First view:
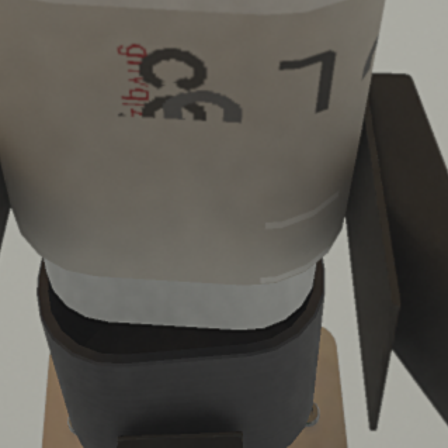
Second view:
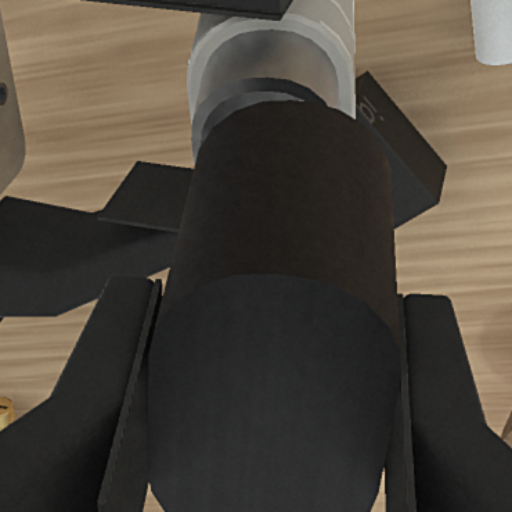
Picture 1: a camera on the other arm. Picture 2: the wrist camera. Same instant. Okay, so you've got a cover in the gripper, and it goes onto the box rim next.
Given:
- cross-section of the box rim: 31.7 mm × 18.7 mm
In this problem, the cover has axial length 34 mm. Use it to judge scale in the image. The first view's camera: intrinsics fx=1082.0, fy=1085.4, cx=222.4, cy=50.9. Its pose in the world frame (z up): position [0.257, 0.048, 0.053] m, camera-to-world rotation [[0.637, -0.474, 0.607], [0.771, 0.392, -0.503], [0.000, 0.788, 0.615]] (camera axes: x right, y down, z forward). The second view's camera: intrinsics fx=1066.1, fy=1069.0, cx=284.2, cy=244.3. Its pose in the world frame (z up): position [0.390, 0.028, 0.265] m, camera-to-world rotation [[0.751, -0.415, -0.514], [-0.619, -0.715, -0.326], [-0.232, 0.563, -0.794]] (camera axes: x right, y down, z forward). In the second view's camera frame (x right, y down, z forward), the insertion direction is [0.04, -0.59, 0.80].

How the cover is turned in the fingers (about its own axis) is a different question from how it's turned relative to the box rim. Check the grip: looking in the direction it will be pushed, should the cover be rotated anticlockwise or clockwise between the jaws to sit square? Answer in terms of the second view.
It should be rotated anticlockwise between the jaws.

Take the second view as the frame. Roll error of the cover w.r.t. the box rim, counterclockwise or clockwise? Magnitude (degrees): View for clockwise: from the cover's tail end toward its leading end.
Clockwise, 8°

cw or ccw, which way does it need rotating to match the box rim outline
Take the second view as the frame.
ccw

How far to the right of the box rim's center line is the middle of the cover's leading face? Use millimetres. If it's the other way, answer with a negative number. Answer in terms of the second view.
2.8

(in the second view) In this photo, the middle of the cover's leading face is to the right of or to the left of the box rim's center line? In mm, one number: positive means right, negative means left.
2.8

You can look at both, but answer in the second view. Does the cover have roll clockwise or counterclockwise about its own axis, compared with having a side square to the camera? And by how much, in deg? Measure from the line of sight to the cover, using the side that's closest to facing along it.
Clockwise, 1°

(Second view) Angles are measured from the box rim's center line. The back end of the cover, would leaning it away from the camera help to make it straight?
Yes

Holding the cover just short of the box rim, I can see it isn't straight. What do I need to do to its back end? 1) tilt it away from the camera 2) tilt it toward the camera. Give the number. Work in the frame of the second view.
1
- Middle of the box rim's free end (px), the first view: (181, 252)
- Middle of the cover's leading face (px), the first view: (181, 273)
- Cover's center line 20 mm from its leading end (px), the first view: (187, 346)
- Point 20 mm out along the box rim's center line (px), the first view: (183, 330)
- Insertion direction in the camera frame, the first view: [0.02, -0.65, -0.76]
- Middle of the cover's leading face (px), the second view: (286, 233)
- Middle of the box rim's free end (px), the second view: (268, 187)
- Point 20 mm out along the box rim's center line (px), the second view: (259, 282)
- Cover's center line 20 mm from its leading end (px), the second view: (277, 337)
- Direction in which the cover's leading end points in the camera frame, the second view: [0.05, -0.57, 0.82]
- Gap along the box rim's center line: 9.9 mm
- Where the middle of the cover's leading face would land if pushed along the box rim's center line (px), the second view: (289, 188)
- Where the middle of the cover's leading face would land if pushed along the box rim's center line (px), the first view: (180, 232)

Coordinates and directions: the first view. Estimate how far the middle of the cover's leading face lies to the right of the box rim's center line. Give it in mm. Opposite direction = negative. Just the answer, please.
-0.1

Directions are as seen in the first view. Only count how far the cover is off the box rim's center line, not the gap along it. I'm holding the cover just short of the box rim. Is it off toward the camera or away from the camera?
It's off away from the camera.

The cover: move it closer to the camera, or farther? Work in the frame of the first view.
Closer
